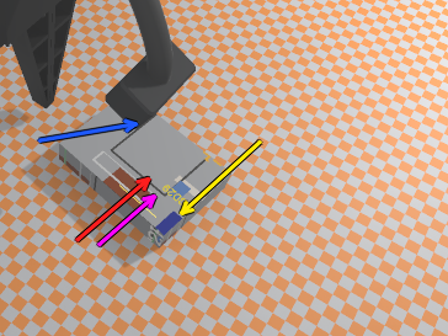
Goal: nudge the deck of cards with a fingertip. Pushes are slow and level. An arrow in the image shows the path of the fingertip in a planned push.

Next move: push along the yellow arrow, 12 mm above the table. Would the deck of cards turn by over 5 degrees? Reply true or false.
true
